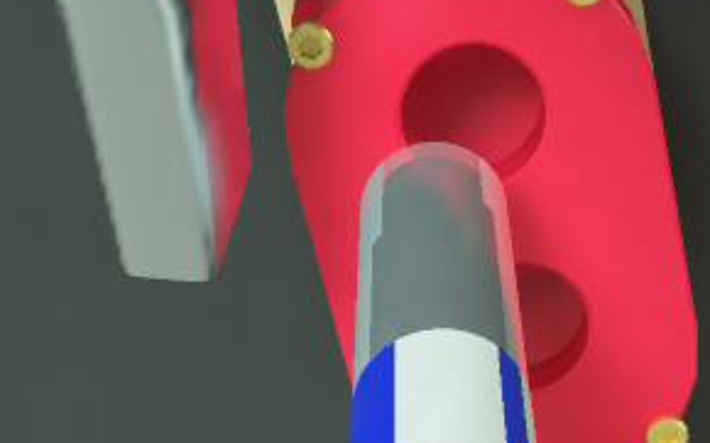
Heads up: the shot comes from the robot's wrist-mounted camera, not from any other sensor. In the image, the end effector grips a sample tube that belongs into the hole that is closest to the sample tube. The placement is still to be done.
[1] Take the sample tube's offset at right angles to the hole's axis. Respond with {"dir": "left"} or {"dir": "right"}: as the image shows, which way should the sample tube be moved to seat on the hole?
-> {"dir": "right"}

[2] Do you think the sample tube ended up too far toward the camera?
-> No

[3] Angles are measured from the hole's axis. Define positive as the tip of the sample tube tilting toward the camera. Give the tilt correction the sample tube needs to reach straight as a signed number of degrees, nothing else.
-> -2

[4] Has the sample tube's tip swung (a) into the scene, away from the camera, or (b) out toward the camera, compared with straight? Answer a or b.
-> b
